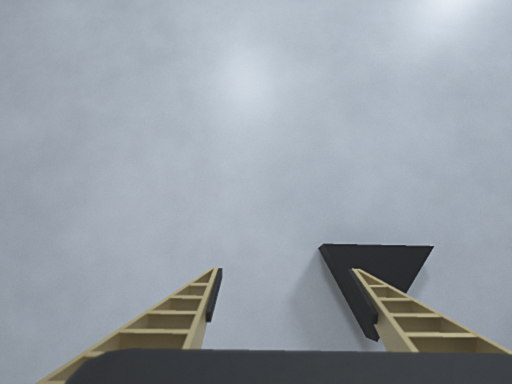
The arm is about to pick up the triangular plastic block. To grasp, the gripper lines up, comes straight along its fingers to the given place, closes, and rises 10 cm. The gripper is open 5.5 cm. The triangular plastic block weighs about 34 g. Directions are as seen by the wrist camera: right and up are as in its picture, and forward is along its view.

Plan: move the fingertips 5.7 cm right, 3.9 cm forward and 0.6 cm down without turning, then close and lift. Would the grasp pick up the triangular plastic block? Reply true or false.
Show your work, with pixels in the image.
Open fingertips: (330, 265) and (428, 266)
Their height above the table: 3.3 cm
Way in: clear.
Between the pads: nothing. They close 1.3 cm short of it.
Answer: false

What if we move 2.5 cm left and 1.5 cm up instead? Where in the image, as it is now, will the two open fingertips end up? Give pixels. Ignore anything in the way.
(165, 238) and (289, 239)

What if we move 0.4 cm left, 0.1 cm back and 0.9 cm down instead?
(213, 292) and (338, 294)

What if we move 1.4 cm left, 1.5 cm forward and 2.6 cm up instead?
(198, 211) and (310, 212)
